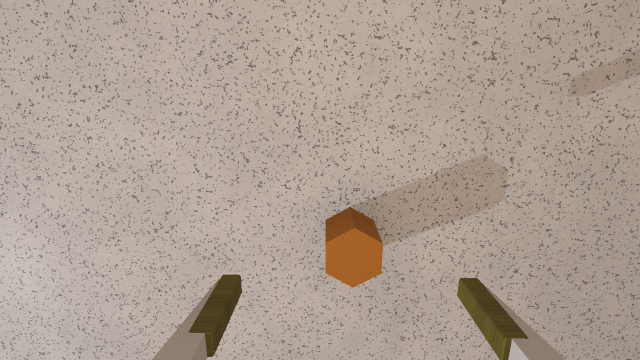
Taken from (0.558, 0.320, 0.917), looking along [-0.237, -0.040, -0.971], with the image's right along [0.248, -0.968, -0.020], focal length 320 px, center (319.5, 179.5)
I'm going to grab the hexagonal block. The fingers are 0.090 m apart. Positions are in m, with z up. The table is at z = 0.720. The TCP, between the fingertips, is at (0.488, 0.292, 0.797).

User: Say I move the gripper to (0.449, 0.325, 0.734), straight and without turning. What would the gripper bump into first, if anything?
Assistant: The hexagonal block

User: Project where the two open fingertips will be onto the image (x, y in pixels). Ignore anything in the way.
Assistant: (204, 270) and (346, 272)

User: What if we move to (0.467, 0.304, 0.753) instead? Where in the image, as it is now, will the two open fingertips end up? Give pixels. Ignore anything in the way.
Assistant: (233, 267) and (393, 269)

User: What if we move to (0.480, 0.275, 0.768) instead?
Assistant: (285, 273) and (461, 275)

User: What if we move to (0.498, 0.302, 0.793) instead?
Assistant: (226, 251) and (439, 254)
